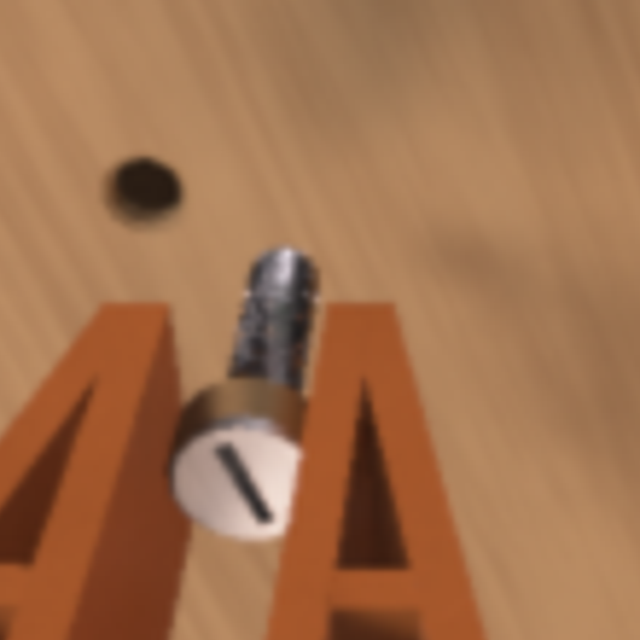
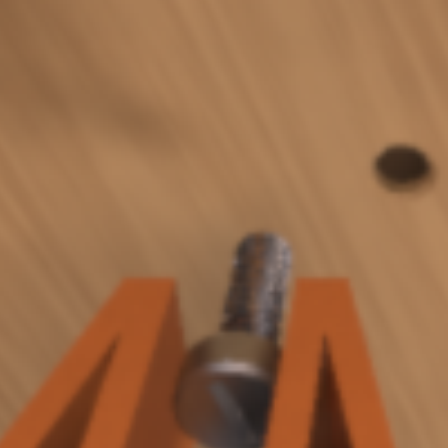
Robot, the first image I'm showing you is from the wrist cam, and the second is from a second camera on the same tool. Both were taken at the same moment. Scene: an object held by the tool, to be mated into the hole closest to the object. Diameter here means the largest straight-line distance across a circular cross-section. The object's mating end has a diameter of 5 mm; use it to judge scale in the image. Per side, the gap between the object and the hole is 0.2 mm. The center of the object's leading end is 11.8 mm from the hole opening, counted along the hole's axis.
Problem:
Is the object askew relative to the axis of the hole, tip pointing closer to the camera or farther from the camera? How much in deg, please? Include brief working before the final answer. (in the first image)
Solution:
Tip at (285, 275)
20 mm back along its center line: (249, 465)
If it were straight, that would be at (246, 449)
The difference has a component of 14.3 px farther from the camera
At about 13.42 px/mm, that's 14.3 / 13.42 = 1.1 mm
Its tail end leans asin(1.1 / 20) = 3° that way, so its tip points closer to the camera
Final answer: Closer, 3°
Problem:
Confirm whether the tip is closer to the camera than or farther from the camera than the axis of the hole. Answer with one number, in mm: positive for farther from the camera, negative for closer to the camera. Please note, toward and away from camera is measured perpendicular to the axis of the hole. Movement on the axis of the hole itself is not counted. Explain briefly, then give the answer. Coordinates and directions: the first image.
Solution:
The first image: tip at (285, 275), hole at (146, 194)
The second image: tip at (264, 253), hole at (401, 173)
Let g be the gap along the axis, d the offset away from the first image's camera, and s the offset to the right in the first image
s ≈ 10.9 mm
In the first image it looks 1.9 mm out along the axis: 0.51 g + 0.86 d - 0.06 s = 1.9
In the second image it looks 7.7 mm out along the axis: 0.57 g - 0.79 d - 0.21 s = 7.7
Solving: g = 11.9 mm, d = -4.1 mm
Final answer: -4.1
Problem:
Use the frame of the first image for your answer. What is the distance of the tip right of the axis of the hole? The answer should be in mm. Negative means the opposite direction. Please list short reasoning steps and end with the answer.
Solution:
Tip at (285, 275), hole at (146, 194)
Gap along the axis ≈ 11.8 mm
Pushed straight in, it lands at (304, 191)
Its miss has a component of 151.3 px right
Scale that way ≈ 13.92 px/mm
Offset = 151.3 / 13.92 = 10.9 mm
Final answer: 10.9
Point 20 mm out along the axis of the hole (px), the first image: (92, 344)
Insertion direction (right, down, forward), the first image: [0.04, -0.57, 0.82]
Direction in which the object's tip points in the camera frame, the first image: [0.04, -0.62, 0.79]
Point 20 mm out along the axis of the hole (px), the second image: (393, 311)
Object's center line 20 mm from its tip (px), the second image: (236, 399)
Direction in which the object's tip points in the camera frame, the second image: [0.04, -0.62, 0.79]
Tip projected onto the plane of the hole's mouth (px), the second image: (277, 176)
